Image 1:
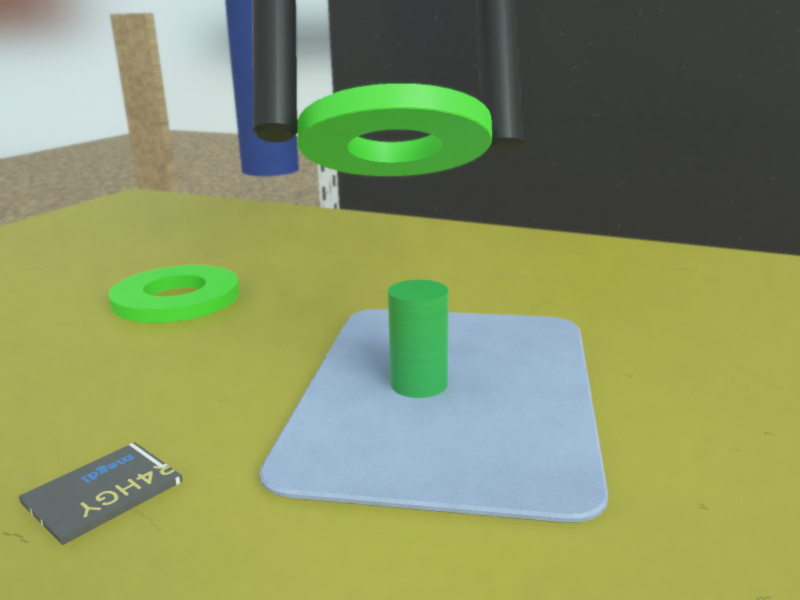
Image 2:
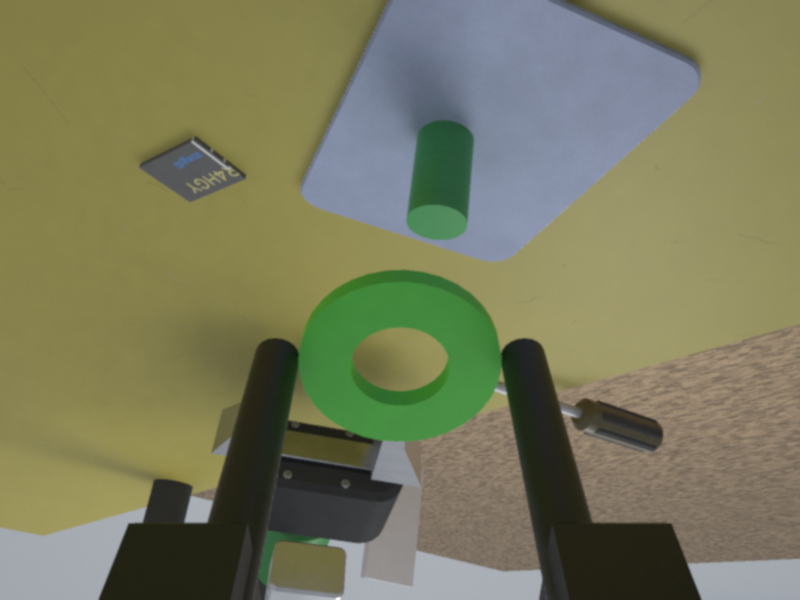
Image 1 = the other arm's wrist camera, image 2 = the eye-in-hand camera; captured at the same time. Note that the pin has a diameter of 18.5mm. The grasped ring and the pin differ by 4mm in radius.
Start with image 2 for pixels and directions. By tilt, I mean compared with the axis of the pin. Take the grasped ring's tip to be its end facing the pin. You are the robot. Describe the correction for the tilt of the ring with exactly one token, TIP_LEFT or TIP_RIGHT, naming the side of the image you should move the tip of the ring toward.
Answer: TIP_RIGHT
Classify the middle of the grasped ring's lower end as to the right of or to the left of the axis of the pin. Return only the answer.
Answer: left
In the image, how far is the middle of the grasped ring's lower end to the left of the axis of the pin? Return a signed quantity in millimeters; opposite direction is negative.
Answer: +6
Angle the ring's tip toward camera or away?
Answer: toward
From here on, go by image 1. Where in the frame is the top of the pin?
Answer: x=418, y=289
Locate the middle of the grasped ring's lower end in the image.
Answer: x=394, y=146
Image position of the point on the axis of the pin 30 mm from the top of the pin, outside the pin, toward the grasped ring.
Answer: x=416, y=192
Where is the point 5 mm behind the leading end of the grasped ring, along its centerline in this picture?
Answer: x=394, y=129
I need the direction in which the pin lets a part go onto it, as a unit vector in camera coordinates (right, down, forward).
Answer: [0.02, 0.93, 0.37]
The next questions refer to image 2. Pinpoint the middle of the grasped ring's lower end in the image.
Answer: x=400, y=353
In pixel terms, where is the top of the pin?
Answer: x=436, y=223
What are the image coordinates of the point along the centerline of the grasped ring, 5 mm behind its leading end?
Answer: x=400, y=365
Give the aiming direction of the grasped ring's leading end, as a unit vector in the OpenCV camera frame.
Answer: [0.00, -0.55, 0.84]
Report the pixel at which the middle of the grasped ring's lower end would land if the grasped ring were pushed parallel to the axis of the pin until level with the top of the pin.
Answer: x=416, y=222
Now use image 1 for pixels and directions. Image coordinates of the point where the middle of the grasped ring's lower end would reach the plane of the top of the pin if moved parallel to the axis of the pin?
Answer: x=398, y=292
